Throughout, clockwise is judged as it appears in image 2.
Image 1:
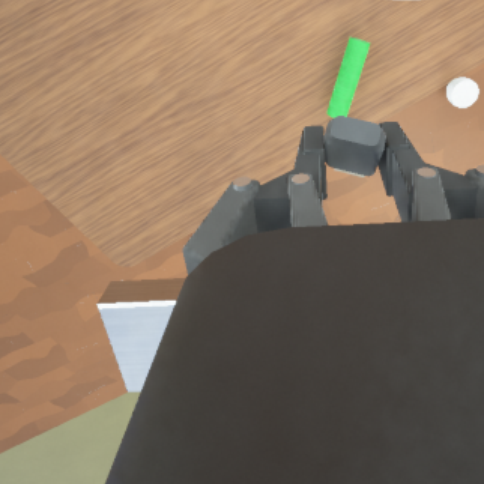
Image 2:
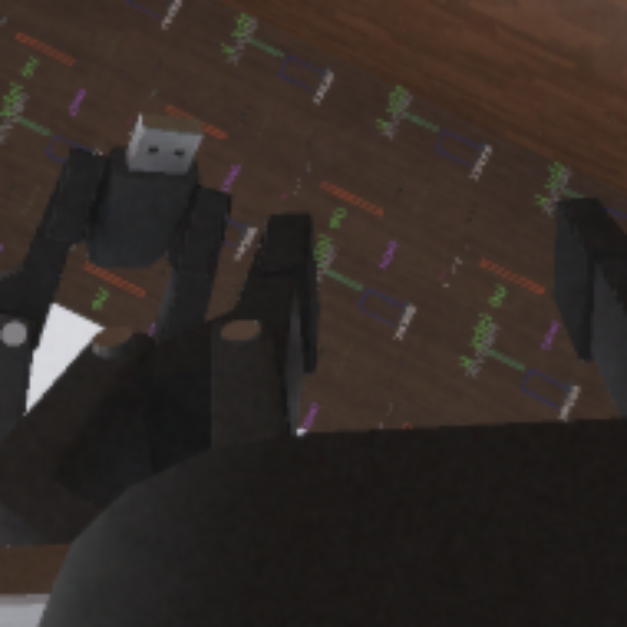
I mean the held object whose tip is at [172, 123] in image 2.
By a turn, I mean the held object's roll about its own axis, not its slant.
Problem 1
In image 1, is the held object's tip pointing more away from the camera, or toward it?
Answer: Away
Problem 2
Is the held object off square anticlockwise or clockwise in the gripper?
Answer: Anticlockwise
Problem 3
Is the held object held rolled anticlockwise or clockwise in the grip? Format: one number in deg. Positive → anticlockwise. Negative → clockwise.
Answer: +17.1
